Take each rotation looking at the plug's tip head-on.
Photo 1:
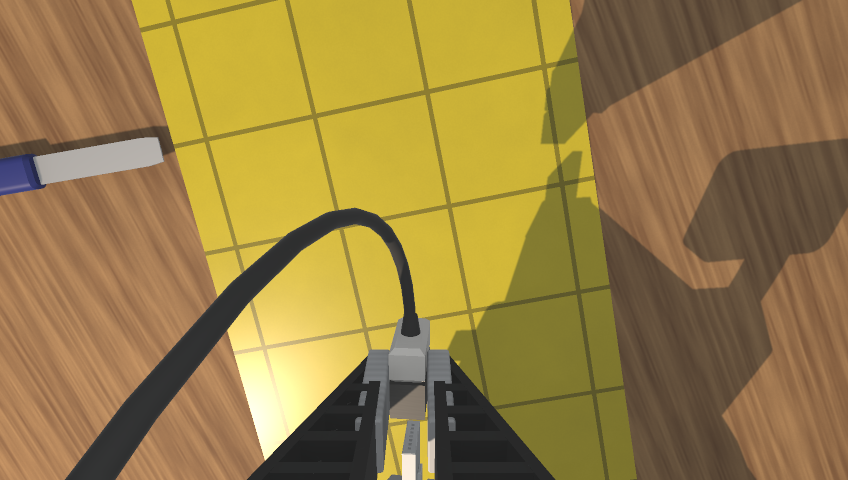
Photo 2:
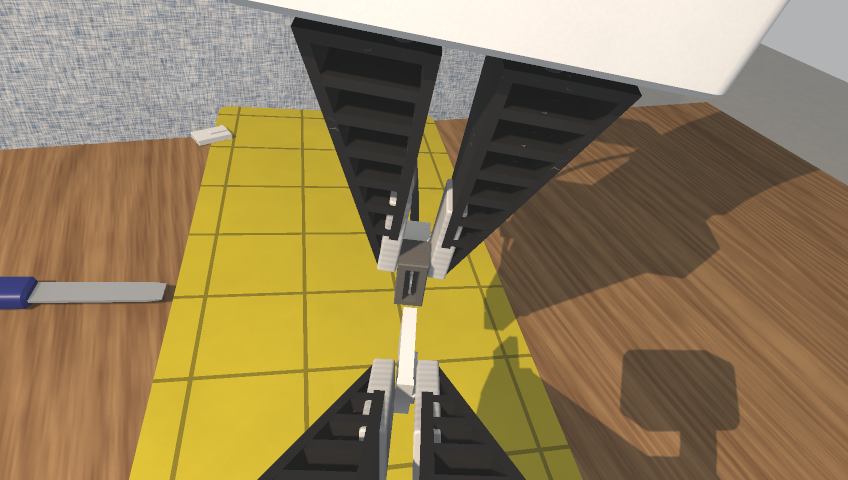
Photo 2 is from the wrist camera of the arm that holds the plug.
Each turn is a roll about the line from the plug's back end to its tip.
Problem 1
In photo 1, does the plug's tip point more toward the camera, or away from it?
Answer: toward
